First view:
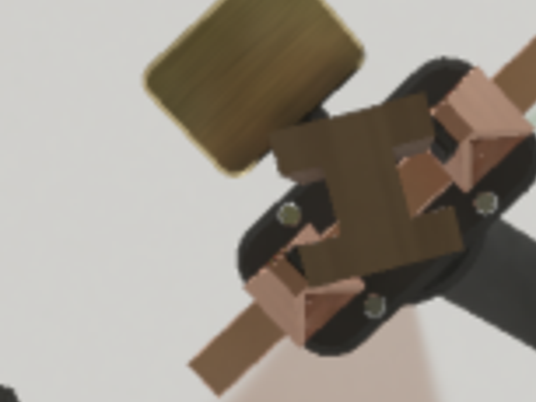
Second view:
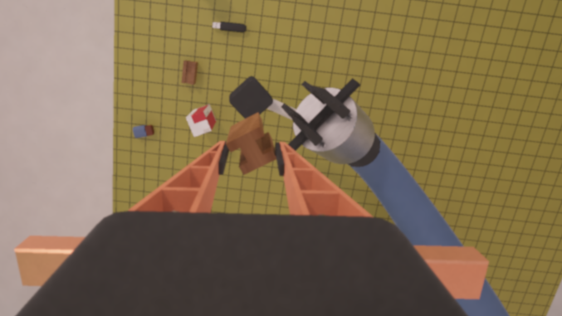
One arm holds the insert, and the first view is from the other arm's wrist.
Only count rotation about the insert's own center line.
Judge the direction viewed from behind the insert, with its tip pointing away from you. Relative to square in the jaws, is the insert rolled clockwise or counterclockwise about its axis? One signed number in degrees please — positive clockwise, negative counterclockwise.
-28

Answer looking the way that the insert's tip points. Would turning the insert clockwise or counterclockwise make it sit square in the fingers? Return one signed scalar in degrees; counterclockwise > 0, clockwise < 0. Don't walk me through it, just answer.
-28

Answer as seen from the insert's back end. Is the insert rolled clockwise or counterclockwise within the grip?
counterclockwise
